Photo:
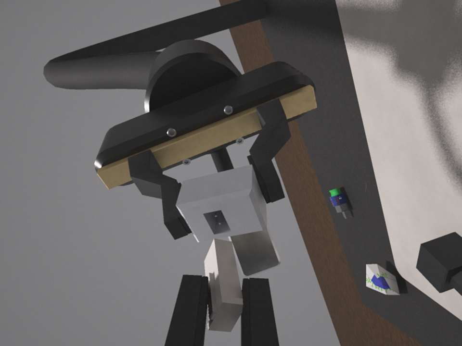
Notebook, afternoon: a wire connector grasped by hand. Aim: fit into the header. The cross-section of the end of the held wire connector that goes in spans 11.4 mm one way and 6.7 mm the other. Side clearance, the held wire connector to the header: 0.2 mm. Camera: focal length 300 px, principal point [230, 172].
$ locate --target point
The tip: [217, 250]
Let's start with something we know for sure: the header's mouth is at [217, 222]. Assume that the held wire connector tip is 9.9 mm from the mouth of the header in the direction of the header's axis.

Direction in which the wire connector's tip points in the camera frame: [-0.13, -0.51, 0.85]

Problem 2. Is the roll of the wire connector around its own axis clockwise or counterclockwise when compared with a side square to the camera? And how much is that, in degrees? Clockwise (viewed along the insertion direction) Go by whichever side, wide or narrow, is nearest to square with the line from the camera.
Clockwise, 24°

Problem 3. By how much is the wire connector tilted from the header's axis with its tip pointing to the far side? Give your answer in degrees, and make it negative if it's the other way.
7

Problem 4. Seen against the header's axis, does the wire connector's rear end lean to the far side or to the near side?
Near side

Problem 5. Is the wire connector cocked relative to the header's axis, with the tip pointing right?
No
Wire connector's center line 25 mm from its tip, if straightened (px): [210, 319]
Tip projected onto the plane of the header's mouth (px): [220, 230]
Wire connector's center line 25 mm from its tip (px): [226, 313]
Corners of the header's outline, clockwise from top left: [202, 213], [221, 209], [231, 231], [214, 234]

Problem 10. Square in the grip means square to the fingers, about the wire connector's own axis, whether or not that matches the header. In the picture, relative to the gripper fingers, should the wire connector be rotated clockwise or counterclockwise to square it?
It should be rotated counterclockwise.

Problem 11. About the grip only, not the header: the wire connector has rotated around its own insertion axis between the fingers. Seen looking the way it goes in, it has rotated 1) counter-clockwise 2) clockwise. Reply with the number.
2

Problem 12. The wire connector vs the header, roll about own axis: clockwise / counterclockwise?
Clockwise

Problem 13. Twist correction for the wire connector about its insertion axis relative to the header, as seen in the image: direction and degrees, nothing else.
counterclockwise 39°

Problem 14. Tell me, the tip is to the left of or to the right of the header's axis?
Right

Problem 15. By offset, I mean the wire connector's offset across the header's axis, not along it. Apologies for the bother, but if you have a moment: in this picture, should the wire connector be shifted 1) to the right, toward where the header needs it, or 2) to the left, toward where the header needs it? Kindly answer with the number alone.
2
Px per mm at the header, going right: 2.6

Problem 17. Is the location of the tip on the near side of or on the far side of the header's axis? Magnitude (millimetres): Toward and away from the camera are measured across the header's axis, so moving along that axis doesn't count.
Far side, 4 mm

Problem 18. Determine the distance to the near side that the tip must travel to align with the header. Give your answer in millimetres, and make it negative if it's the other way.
4
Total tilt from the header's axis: 12°
